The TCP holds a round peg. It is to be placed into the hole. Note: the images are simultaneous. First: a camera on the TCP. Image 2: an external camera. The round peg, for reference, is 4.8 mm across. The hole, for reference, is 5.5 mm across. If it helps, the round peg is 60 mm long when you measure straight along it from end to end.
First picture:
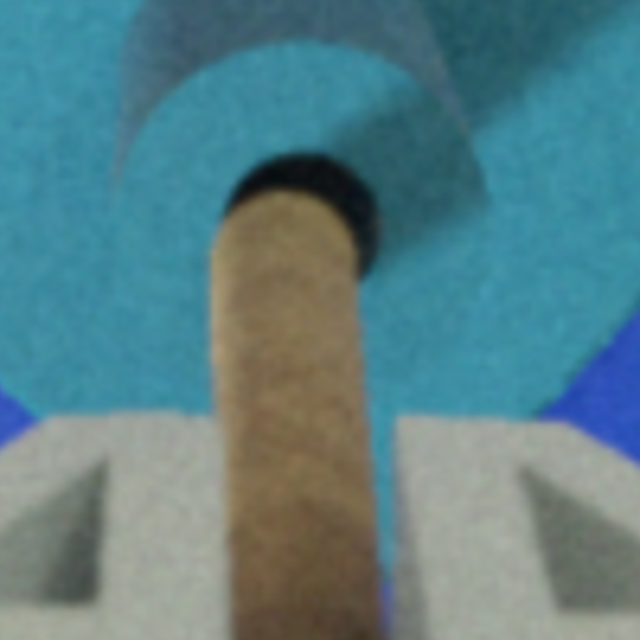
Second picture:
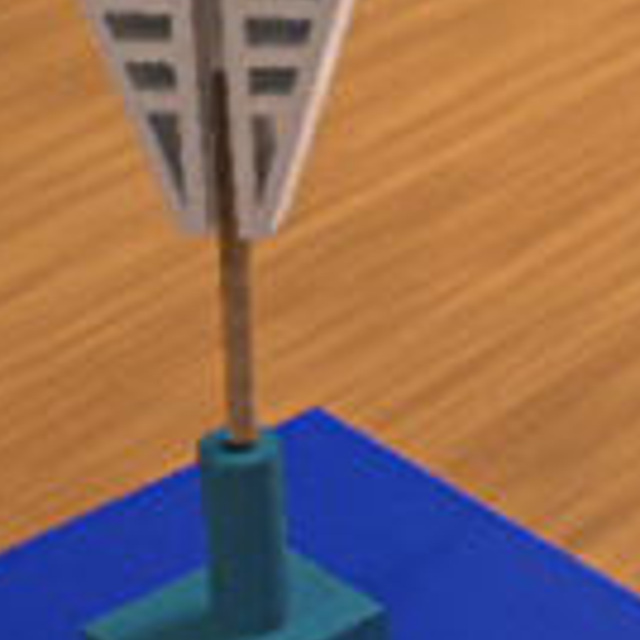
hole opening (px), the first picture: (301, 230)
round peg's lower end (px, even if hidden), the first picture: (282, 255)
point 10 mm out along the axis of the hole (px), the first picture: (310, 287)
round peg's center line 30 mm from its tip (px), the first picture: (299, 584)
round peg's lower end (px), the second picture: (242, 439)
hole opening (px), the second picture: (237, 444)
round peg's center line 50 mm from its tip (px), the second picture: (230, 133)
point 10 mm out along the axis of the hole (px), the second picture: (233, 388)
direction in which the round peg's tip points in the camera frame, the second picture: [-0.01, 0.93, 0.36]
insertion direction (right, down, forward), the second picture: [0.01, 0.88, 0.48]
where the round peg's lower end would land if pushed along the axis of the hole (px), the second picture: (242, 442)
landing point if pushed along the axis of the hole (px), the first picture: (282, 253)

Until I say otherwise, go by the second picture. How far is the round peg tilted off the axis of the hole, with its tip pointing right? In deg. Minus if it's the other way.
-2

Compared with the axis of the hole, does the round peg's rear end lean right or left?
right

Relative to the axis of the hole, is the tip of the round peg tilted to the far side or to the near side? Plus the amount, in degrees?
near side, 7°

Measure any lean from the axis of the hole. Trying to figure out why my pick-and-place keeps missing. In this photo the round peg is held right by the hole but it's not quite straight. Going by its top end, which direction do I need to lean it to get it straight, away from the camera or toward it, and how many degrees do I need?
Toward the camera, 7°

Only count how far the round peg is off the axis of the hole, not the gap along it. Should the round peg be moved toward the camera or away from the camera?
toward the camera

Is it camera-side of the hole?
No.

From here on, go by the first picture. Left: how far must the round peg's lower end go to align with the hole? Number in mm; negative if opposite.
-0.6
